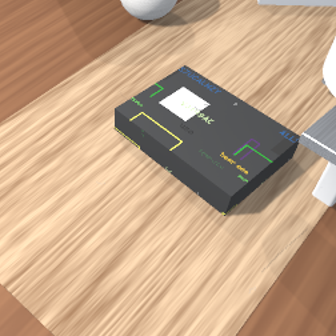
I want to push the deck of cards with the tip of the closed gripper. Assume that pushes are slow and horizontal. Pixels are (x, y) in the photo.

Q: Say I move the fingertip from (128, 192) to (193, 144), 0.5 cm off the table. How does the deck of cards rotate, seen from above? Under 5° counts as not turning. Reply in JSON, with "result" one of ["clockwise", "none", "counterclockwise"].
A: {"result": "none"}
